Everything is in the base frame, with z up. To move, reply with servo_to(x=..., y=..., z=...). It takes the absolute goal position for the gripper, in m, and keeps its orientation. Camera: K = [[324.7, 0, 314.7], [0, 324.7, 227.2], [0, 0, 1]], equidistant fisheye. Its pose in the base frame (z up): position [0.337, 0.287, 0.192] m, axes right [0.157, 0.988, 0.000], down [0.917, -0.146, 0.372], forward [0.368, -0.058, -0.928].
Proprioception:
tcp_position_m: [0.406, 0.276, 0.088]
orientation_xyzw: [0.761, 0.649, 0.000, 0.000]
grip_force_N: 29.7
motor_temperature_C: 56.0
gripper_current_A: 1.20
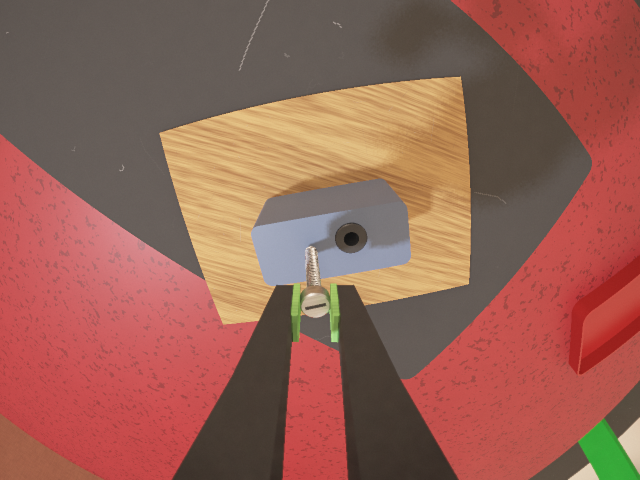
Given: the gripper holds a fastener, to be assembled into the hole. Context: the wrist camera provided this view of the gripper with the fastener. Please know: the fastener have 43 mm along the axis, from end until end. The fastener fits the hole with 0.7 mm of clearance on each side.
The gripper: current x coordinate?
0.406

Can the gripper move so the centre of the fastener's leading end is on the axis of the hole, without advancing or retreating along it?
servo_to(x=0.403, y=0.296, z=0.088)

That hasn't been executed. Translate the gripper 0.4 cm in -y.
servo_to(x=0.406, y=0.272, z=0.088)
